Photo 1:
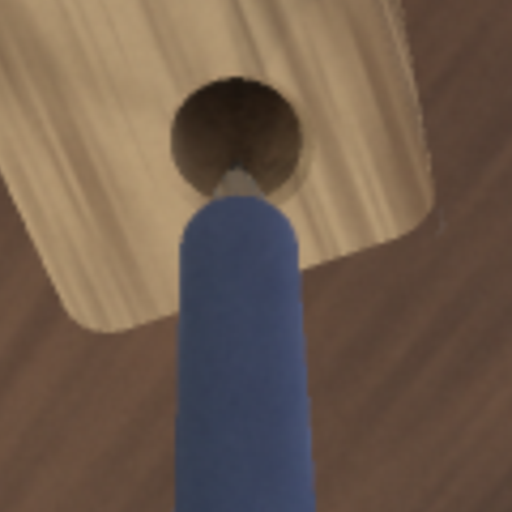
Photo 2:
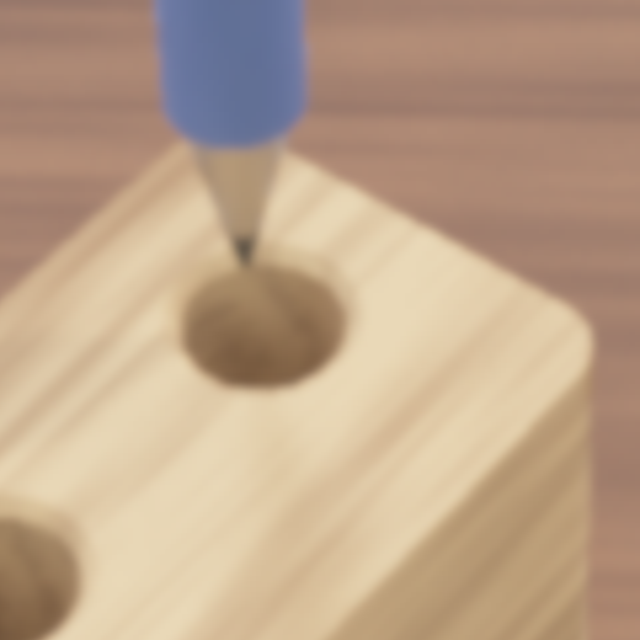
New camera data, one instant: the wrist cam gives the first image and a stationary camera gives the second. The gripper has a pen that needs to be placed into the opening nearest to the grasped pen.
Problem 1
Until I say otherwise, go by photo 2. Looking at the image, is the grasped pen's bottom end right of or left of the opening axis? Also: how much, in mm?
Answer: left, 0.9 mm
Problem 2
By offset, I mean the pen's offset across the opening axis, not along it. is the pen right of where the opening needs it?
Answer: no
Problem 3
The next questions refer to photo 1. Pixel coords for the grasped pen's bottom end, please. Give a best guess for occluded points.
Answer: (237, 165)
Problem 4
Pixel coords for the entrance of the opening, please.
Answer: (236, 146)
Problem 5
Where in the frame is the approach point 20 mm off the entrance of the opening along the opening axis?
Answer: (238, 258)
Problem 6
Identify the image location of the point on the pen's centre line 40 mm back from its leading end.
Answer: (242, 422)
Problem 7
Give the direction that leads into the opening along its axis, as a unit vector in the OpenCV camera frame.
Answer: [-0.02, -0.64, 0.77]
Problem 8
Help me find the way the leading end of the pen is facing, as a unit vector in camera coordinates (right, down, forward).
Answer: [-0.02, -0.64, 0.77]
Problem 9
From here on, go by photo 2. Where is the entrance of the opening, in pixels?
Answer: (262, 316)
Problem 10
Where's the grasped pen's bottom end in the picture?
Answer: (244, 262)
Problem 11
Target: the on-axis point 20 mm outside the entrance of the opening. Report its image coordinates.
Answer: (249, 100)
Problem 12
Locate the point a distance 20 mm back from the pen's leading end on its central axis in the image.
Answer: (231, 40)
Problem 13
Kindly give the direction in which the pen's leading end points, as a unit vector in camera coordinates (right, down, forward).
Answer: [0.03, 0.74, 0.67]
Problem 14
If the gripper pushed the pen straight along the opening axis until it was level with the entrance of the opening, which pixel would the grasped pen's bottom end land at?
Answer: (248, 323)
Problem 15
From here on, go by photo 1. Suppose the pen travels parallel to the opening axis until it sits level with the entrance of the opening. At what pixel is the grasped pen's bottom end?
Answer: (236, 134)
